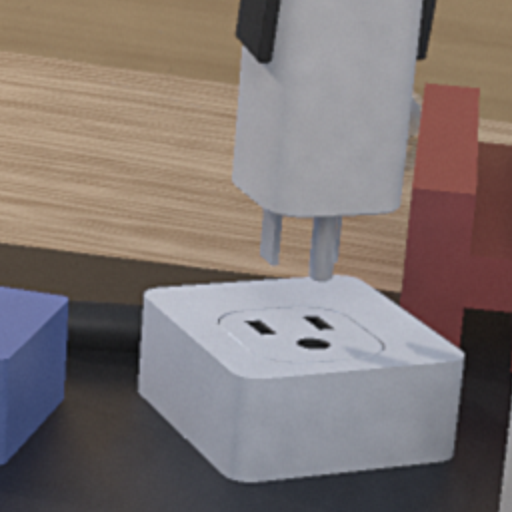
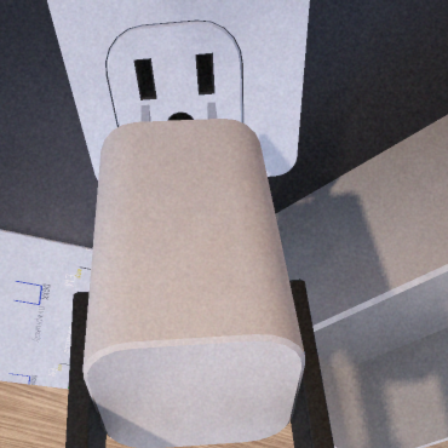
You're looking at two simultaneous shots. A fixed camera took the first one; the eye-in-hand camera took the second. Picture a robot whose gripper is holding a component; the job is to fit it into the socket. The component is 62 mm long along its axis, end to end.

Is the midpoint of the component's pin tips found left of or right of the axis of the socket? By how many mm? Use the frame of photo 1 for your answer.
right, 0.4 mm
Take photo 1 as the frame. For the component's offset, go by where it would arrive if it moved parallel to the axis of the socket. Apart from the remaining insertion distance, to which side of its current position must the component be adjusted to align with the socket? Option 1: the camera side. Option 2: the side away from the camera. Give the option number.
2
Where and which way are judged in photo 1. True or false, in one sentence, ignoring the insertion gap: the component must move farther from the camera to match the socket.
True, it must move farther from the camera.
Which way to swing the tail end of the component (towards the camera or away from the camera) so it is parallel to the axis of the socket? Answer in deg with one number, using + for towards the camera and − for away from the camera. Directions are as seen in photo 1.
-1
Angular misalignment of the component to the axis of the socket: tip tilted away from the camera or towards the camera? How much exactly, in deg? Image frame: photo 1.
away, 1 deg
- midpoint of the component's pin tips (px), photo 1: [308, 268]
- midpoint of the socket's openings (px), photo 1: [300, 333]
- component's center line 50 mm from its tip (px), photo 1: [331, 18]
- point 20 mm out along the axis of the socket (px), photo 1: [308, 237]
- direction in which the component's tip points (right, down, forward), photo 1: [-0.08, 0.93, 0.36]
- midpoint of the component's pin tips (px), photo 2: [180, 142]
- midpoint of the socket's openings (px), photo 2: [178, 101]
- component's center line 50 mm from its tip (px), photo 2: [193, 332]
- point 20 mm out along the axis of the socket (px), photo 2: [181, 154]
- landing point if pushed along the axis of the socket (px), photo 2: [178, 106]
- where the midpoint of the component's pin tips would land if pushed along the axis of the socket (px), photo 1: [302, 335]
